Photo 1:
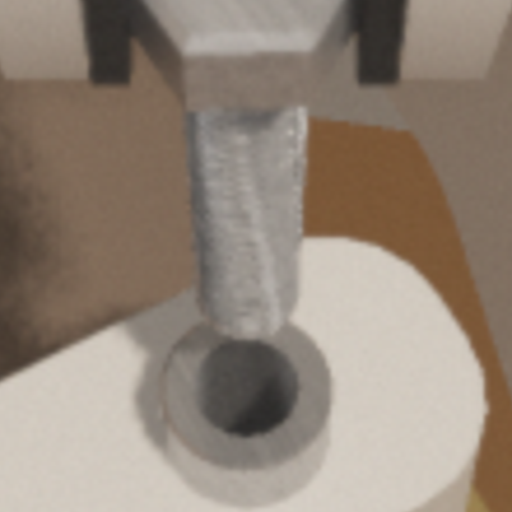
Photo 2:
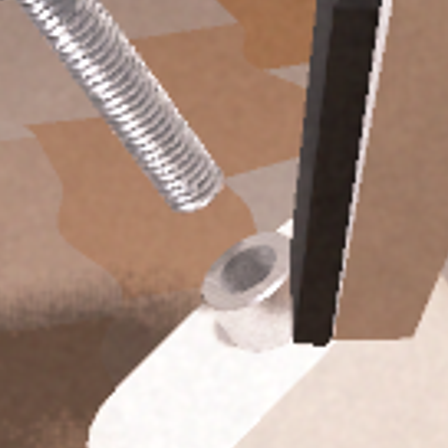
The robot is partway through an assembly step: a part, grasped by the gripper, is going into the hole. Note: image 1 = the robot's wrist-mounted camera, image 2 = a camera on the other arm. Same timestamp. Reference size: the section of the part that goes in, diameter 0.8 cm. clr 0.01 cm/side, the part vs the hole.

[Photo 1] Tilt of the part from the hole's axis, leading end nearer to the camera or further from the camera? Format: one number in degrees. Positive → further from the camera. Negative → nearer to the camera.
+2
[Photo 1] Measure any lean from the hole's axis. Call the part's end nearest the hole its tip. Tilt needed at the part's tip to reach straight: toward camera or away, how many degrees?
Toward, 2°
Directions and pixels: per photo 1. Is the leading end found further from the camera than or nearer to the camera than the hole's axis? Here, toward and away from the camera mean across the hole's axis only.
further
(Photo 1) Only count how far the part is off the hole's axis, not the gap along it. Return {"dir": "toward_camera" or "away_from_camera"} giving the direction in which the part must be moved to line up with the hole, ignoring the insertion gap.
{"dir": "toward_camera"}
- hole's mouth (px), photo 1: x=246, y=387
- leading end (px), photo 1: x=247, y=291
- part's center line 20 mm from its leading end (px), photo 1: x=245, y=165
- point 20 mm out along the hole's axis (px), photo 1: x=244, y=269
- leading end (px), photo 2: x=197, y=191
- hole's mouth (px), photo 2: x=247, y=269
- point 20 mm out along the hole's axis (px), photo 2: x=166, y=156
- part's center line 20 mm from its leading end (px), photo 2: x=113, y=76
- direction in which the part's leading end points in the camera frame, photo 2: [0.52, 0.66, 0.55]
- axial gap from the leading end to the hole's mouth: 12.1 mm
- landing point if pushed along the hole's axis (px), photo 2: x=245, y=258
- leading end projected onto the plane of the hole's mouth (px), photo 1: x=247, y=360
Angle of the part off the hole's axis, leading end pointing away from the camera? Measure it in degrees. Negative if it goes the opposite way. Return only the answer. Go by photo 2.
+2
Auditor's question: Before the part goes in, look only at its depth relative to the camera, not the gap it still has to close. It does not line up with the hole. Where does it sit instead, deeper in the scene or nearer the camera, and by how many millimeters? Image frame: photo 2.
Deeper in the scene, 2.2 mm
